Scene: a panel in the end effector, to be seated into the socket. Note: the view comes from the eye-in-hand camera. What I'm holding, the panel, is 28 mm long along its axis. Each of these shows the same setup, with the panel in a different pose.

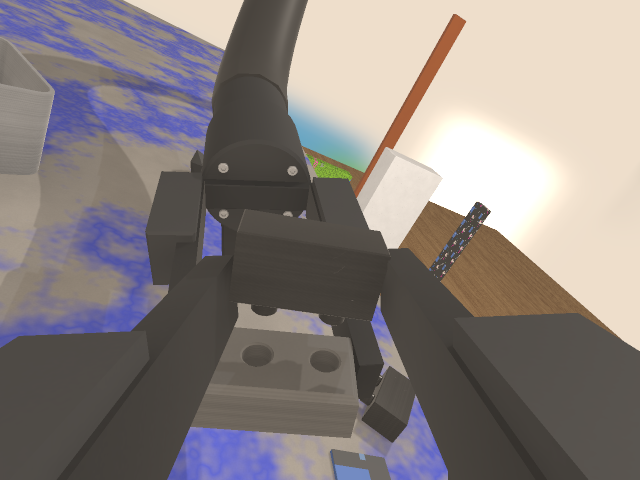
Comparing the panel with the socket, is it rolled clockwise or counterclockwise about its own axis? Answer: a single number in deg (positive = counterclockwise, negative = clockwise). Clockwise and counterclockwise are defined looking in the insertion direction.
1
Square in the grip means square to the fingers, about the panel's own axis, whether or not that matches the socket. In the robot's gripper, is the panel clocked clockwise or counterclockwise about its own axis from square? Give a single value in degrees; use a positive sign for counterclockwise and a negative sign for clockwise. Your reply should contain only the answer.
1
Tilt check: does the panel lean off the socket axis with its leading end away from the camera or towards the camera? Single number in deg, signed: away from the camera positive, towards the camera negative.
-4
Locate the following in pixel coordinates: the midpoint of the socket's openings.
(291,356)
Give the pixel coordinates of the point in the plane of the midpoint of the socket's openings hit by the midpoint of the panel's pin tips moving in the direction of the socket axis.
(293,342)
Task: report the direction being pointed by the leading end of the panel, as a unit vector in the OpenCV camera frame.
[-0.19, 0.89, 0.42]

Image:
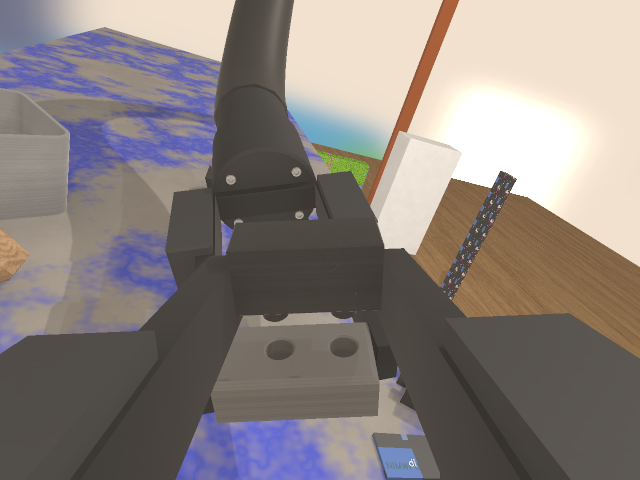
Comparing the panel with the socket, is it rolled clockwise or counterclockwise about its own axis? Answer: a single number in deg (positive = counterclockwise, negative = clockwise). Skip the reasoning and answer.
0
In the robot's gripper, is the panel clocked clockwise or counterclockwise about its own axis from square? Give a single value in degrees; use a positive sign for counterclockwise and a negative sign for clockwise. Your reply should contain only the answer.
0
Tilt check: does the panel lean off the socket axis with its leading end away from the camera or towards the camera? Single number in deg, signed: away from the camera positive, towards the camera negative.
0
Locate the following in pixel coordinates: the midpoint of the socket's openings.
(311,347)
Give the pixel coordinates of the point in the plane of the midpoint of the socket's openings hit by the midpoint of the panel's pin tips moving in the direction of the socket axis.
(311,347)
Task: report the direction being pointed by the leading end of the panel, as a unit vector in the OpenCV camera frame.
[0.03, 0.87, 0.50]

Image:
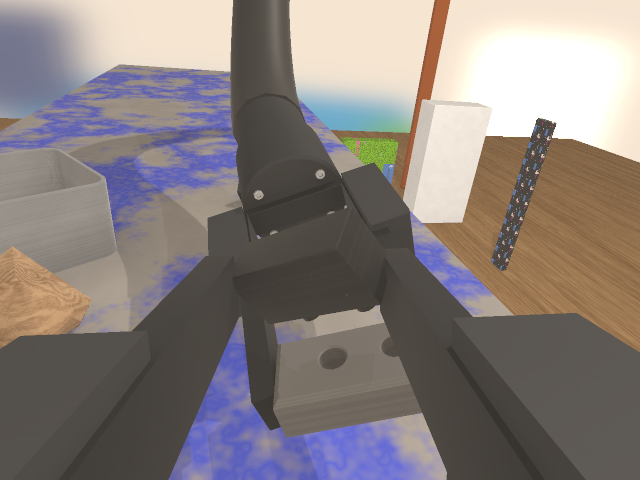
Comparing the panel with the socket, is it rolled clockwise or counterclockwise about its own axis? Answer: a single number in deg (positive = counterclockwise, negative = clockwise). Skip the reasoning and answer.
-23
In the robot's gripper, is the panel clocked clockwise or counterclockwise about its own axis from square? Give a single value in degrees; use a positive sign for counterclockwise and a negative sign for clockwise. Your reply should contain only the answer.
-22
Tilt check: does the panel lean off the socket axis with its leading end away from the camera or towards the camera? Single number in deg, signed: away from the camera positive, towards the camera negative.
0
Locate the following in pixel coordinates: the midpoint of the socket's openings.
(363,351)
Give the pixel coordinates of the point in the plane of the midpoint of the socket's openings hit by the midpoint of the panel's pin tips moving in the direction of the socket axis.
(352,349)
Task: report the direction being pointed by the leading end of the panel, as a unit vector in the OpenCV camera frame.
[0.56, 0.68, 0.47]

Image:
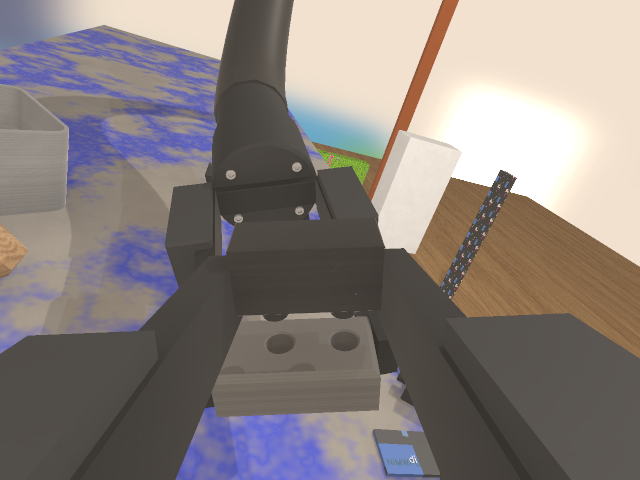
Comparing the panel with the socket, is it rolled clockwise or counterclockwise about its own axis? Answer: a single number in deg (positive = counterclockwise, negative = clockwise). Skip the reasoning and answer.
0
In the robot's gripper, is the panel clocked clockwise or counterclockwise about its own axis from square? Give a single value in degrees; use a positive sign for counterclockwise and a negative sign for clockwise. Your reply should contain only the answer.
0
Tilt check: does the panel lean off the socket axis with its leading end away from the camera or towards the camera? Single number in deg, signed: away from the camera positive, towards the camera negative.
0
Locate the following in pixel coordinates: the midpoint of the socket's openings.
(312,341)
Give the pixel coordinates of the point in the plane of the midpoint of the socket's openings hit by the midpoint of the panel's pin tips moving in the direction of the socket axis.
(311,341)
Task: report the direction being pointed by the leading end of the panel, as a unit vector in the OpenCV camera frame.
[0.03, 0.86, 0.50]

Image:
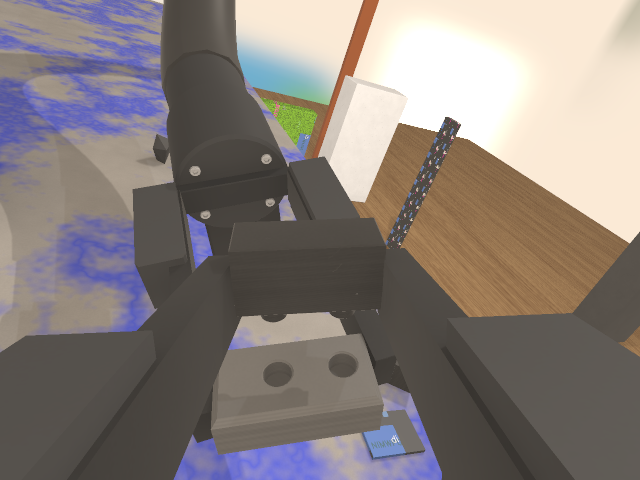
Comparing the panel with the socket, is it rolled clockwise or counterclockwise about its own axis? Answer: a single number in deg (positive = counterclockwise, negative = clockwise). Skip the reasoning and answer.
-4
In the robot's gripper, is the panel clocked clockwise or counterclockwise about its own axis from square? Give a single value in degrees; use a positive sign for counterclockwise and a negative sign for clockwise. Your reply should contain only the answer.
3
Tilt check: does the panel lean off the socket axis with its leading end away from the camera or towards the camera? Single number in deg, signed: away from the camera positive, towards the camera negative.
-7
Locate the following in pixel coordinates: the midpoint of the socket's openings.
(310,368)
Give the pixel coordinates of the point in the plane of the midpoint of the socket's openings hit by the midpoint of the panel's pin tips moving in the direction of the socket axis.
(308,347)
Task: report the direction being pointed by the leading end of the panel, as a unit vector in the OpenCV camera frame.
[0.00, 0.87, 0.50]

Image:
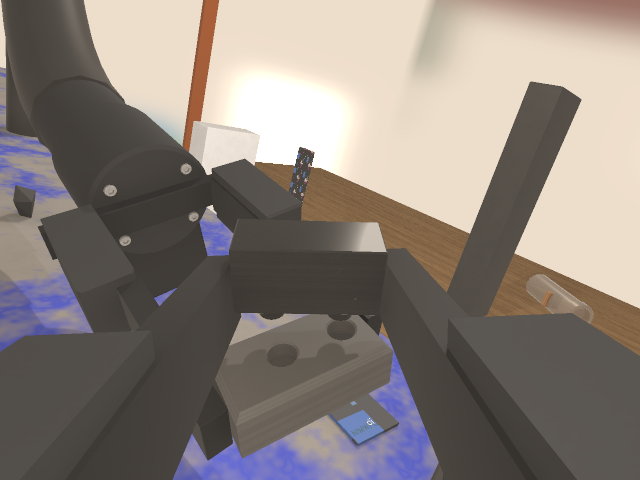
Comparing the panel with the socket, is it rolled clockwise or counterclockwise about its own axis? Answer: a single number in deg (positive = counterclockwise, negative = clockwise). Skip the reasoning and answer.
-28
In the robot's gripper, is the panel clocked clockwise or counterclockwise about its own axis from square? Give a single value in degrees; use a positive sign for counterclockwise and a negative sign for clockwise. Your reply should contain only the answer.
0
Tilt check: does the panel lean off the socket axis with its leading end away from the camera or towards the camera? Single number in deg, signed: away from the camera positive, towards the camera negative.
1
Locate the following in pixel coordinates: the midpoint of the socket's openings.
(312,340)
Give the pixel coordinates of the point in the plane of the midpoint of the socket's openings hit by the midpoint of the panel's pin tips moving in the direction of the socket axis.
(306,329)
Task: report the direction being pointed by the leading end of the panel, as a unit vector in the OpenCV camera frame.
[-0.05, 0.84, 0.54]

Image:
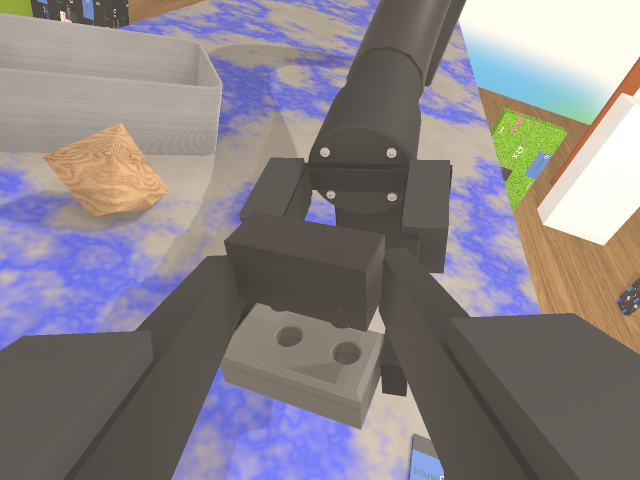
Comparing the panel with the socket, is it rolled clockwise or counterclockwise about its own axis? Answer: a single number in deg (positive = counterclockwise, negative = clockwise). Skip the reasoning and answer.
0
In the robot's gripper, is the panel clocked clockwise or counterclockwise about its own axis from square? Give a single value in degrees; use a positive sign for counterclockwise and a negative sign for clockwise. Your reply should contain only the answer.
-25
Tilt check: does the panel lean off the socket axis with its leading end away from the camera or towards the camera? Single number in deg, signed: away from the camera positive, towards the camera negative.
0
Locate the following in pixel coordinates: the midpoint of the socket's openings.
(316,343)
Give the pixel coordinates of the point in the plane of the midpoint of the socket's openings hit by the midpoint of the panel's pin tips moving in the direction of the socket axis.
(315,343)
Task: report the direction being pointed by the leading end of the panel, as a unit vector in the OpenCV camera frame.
[0.07, 0.81, 0.58]

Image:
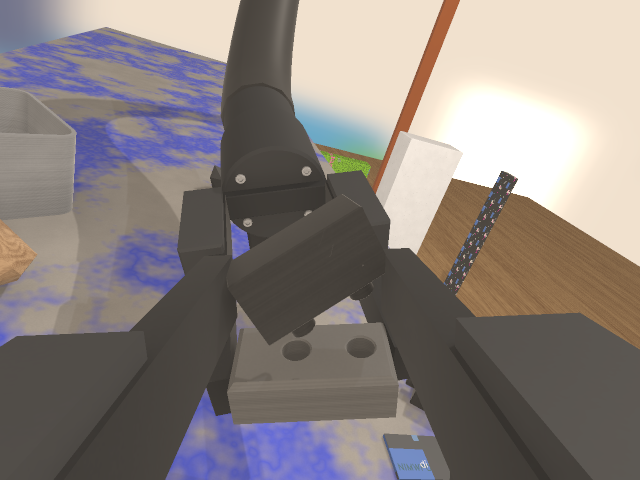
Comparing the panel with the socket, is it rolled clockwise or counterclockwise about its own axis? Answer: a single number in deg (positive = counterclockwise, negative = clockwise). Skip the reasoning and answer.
16
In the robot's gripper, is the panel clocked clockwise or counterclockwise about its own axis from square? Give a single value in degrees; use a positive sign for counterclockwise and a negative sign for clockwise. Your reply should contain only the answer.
16
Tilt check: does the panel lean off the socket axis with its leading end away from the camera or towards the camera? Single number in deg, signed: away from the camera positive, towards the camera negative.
-2
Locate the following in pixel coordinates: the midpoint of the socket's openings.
(328,347)
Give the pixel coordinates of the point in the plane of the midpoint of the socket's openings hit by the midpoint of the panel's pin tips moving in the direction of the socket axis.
(334,345)
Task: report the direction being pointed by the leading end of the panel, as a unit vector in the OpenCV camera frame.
[0.45, 0.79, 0.41]
